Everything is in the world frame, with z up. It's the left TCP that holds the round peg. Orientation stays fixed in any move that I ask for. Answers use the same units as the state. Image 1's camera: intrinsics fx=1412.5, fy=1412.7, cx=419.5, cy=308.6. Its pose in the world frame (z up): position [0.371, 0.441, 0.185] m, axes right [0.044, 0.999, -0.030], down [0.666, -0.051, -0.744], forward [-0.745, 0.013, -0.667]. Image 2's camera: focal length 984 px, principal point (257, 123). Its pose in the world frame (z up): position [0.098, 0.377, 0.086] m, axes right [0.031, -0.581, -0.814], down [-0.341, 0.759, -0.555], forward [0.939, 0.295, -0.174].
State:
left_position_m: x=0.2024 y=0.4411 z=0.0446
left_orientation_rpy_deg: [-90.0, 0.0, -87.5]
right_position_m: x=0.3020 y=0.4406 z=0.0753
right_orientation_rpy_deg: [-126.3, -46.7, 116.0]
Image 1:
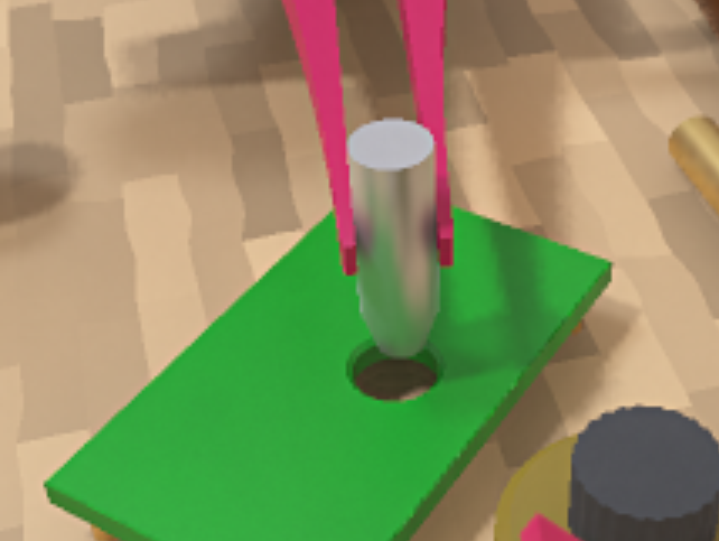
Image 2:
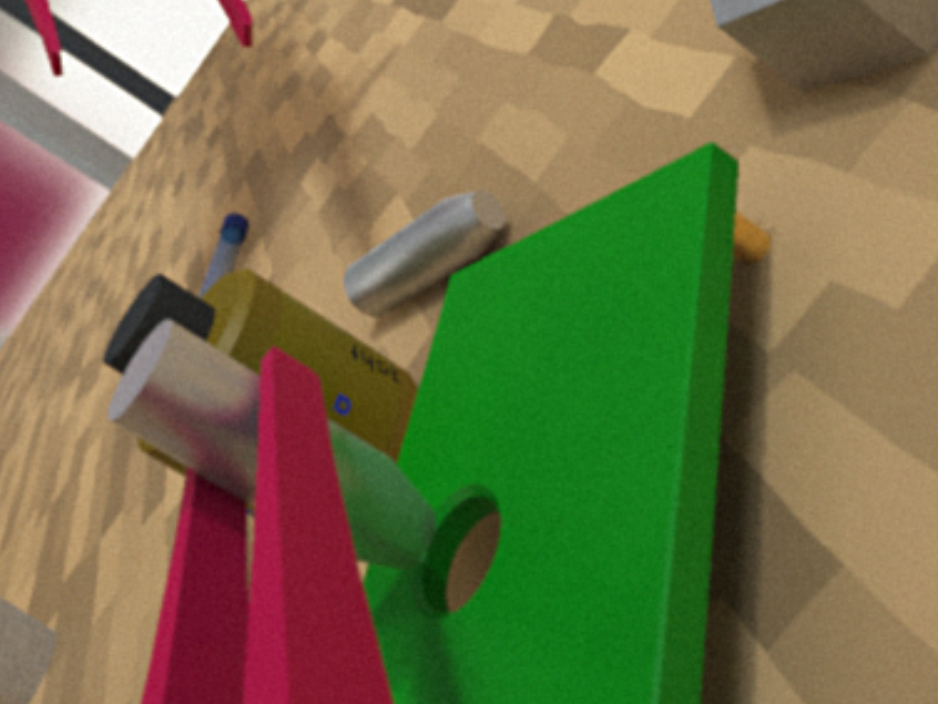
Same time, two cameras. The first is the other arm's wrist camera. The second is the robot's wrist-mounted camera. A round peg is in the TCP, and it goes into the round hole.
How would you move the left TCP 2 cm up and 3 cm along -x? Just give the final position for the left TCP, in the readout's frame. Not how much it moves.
x=0.1724 y=0.4411 z=0.0646

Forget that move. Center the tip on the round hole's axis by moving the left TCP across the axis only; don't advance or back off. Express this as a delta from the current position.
x=0.0005 y=-0.0012 z=0.0000
